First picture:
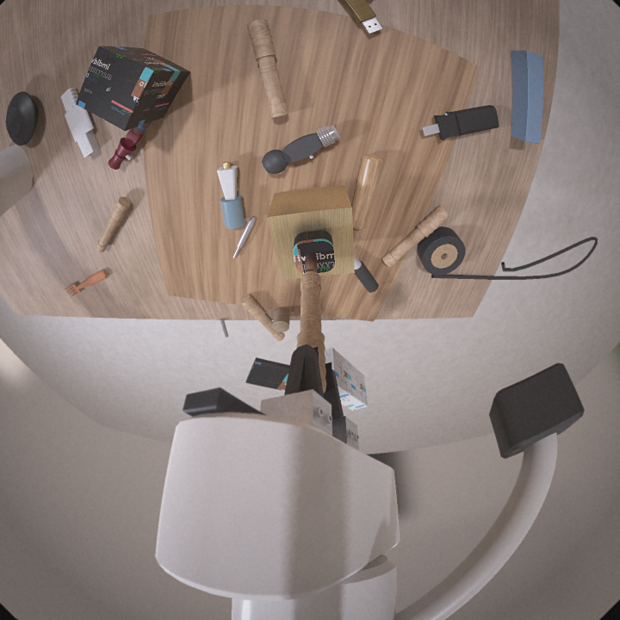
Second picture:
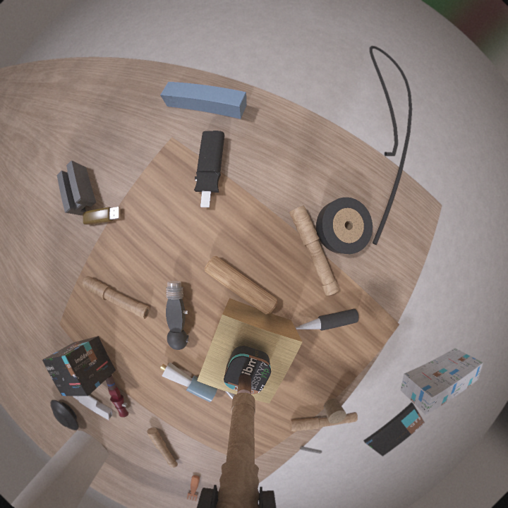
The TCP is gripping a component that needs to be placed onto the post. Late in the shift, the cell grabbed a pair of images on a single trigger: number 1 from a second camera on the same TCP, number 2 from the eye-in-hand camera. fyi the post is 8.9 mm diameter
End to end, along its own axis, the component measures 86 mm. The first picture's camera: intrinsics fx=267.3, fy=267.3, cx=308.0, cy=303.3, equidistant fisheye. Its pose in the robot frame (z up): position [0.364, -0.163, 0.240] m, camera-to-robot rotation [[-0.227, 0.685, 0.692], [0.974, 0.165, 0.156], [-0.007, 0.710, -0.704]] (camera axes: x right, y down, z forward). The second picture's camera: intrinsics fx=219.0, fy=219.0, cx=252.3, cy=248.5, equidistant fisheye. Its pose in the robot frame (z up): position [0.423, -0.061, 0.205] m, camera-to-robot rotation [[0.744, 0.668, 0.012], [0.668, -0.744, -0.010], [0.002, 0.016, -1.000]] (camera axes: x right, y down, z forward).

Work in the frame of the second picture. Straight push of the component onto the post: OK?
Yes. It's lined up and straight, so push it straight on.
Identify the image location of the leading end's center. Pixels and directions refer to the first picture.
(310, 278)
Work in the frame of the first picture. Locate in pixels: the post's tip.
(310, 273)
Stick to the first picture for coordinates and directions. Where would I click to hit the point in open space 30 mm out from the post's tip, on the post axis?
(310, 302)
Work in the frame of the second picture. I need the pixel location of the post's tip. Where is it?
(244, 394)
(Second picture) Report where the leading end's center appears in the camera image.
(243, 400)
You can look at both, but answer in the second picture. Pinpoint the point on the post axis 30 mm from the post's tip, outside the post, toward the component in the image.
(242, 426)
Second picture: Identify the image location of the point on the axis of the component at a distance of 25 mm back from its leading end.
(242, 428)
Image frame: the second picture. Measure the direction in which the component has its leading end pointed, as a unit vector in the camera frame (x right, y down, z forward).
[0.00, -0.02, 1.00]
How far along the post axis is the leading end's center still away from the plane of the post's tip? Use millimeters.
6 mm
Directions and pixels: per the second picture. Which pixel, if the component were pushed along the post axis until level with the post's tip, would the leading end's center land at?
(244, 394)
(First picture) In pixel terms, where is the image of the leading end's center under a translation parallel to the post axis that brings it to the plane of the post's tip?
(310, 273)
